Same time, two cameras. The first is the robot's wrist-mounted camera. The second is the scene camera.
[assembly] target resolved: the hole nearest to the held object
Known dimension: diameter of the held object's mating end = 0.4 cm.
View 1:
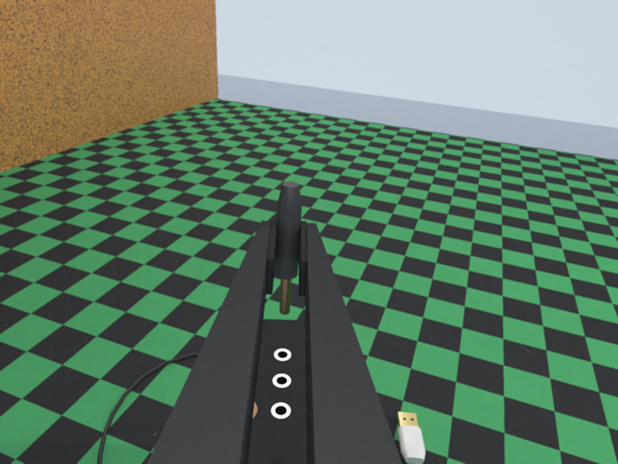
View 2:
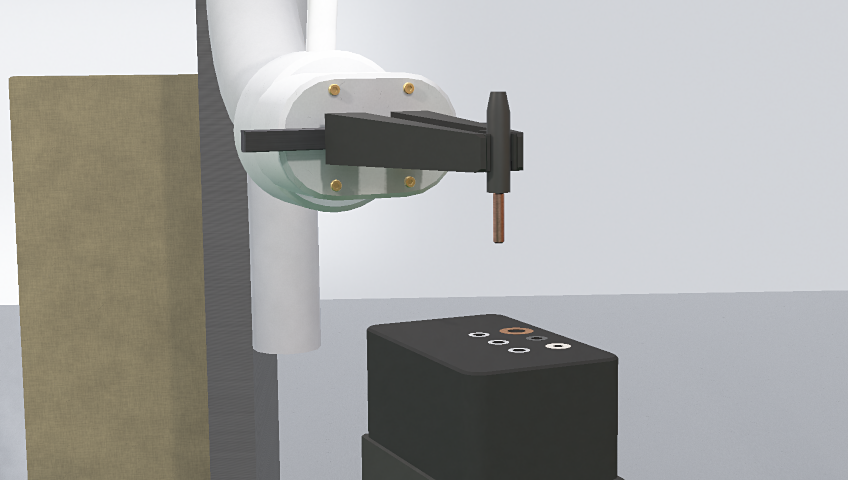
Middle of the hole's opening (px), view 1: (281, 380)
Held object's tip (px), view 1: (284, 312)
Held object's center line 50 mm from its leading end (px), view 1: (290, 192)
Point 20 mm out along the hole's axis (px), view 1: (283, 344)
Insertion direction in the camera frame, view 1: [-0.06, 0.88, 0.47]
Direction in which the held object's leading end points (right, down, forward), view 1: [-0.06, 0.88, 0.47]
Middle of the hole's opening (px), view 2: (498, 342)
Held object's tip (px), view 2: (498, 243)
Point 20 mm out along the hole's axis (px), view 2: (498, 286)
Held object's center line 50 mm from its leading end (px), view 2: (498, 100)
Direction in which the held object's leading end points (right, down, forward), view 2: [0.01, 0.99, 0.13]
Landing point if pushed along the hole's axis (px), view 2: (499, 342)
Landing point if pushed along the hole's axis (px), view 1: (281, 380)
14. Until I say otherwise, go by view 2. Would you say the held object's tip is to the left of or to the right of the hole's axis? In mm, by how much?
0 mm
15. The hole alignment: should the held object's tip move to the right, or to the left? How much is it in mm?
0 mm
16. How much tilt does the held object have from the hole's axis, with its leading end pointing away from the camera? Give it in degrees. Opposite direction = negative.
0
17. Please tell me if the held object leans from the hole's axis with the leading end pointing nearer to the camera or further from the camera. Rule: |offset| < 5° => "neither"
neither
